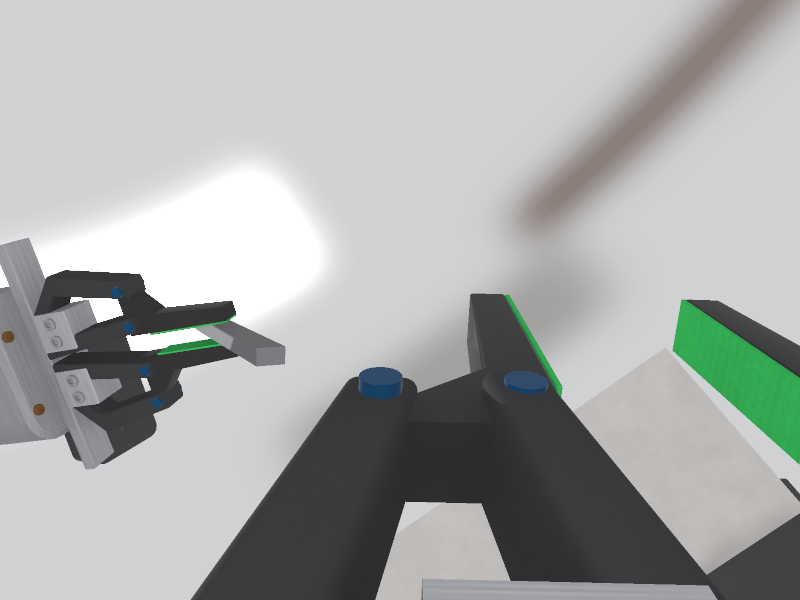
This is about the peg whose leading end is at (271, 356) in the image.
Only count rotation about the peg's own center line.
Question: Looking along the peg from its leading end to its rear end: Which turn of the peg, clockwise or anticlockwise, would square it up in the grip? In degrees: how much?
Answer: Anticlockwise, 18.5 degrees
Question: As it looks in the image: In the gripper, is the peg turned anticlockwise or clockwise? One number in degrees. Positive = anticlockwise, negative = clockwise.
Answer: -18.5
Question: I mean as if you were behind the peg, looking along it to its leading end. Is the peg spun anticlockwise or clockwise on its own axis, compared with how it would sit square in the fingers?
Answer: Anticlockwise
